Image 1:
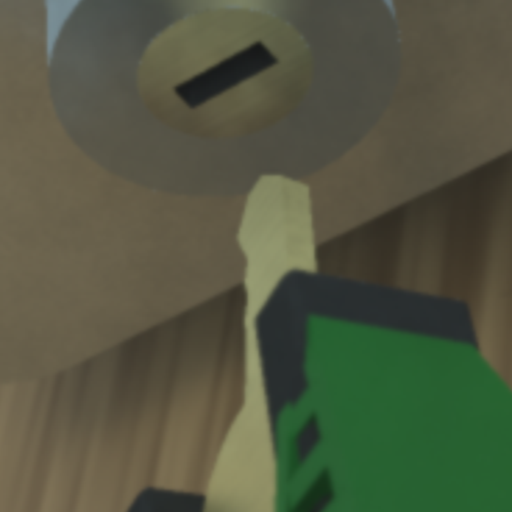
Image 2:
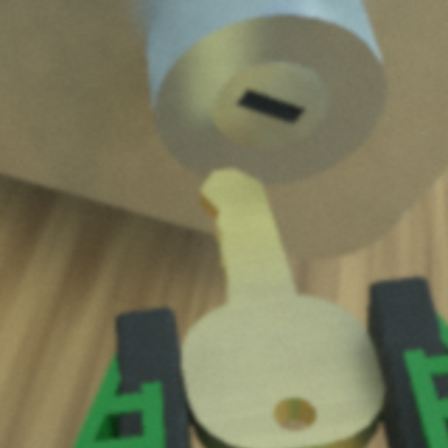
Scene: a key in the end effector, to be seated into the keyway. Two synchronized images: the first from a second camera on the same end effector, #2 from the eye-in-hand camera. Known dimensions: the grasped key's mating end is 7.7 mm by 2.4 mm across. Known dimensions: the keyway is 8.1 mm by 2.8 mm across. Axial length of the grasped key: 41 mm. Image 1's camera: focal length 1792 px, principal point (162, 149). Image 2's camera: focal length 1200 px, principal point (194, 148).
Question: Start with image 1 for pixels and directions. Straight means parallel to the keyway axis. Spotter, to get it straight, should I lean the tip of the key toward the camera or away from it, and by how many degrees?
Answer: Toward the camera, 7°

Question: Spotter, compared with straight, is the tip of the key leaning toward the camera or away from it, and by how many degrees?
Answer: Away from the camera, 7°

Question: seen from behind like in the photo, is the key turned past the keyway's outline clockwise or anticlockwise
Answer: anticlockwise

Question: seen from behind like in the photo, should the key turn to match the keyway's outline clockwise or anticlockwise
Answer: clockwise

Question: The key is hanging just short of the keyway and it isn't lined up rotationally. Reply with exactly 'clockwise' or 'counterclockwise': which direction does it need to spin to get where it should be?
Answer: clockwise

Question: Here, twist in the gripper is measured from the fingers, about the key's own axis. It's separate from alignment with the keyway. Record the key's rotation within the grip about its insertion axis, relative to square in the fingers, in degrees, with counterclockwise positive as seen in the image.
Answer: -4°

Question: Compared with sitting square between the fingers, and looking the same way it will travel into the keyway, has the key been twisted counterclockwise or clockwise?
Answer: clockwise

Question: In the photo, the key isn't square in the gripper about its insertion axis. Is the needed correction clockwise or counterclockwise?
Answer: Counterclockwise

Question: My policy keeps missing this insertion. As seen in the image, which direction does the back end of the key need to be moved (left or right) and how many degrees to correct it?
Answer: Right, 3 degrees

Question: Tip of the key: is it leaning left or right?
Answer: Right.

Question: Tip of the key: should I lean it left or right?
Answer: Left.

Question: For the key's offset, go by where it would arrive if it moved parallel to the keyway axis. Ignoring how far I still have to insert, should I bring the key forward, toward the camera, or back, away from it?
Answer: I should bring it forward.

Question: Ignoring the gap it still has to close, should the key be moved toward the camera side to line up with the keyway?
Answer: Yes

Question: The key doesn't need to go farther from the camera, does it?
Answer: No, it doesn't.

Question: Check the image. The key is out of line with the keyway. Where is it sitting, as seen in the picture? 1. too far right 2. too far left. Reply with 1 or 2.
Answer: 1

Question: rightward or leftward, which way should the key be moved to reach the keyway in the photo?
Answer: leftward
